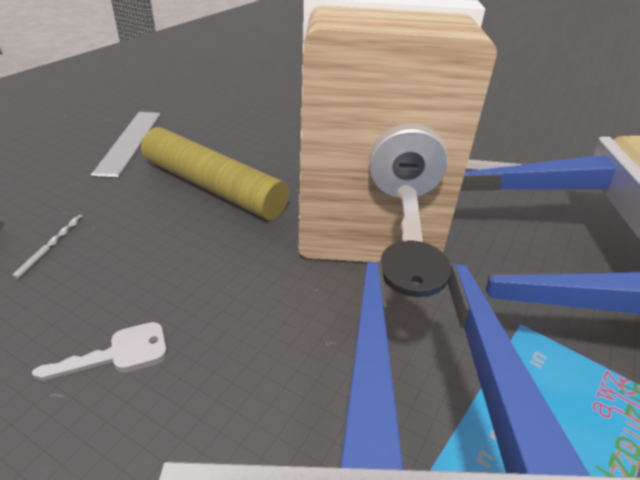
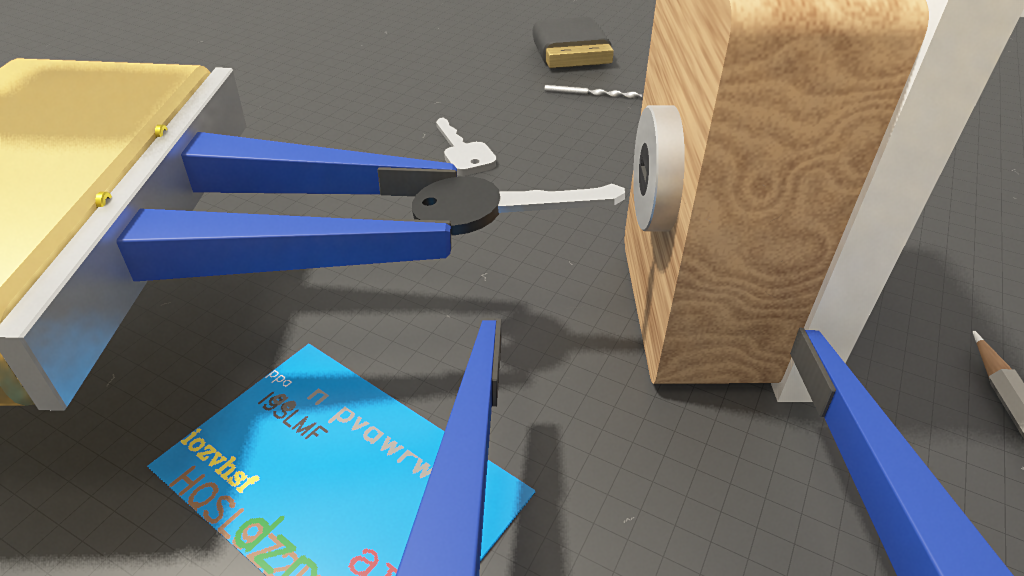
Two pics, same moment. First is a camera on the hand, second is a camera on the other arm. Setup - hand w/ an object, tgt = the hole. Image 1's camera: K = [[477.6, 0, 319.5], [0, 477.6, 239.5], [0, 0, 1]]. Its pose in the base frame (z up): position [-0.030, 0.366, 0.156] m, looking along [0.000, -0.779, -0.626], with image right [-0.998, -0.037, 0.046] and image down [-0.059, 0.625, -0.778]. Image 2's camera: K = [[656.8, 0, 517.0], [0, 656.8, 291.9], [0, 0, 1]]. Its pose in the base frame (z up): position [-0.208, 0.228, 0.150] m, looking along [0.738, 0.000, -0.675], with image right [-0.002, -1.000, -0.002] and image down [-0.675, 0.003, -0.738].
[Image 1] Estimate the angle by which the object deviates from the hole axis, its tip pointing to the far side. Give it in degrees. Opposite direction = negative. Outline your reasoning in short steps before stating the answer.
If it were straight, the object would be seen about 33° from end-on
It's seen about 38° from end-on
Its rear end leans 38 - 33 = 5° to the far side, so its tip points to the near side
Final answer: -5
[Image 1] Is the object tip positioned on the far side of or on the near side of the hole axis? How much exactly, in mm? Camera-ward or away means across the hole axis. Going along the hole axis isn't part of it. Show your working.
Image 1: tip at (405, 187), hole at (408, 166)
Image 2: tip at (624, 193), hole at (643, 169)
Let g be the gap along the axis, d the offset away from image 1's camera, and s the offset to the right in image 1
s ≈ -2.7 mm
In image 1 it looks 8.1 mm out along the axis: 0.51 g + 0.86 d + 0.01 s = 8.1
In image 2 it looks 4.8 mm out along the axis: 0.98 g + 0.04 d - 0.18 s = 4.8
Solving: g = 4.1 mm, d = 7.0 mm
Final answer: 7.0 mm to the far side
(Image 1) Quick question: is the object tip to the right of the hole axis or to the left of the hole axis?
Left
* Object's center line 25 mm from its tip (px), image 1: (410, 228)
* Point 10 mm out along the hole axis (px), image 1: (411, 179)
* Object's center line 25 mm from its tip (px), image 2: (529, 199)
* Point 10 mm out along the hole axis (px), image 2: (604, 169)
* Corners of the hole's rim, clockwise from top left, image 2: (642, 156), (646, 173), (645, 182), (641, 165)
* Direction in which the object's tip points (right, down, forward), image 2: [1.00, -0.05, -0.08]
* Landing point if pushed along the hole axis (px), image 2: (640, 193)
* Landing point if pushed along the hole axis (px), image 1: (404, 182)
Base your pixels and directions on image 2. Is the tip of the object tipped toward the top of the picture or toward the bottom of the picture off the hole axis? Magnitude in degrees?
4° up
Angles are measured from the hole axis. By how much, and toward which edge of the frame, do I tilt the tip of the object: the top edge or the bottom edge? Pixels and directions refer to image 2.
4° toward the bottom edge
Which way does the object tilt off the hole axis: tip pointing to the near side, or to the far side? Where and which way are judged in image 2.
Near side
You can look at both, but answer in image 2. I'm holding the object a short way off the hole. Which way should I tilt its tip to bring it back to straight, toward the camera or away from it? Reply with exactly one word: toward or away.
away
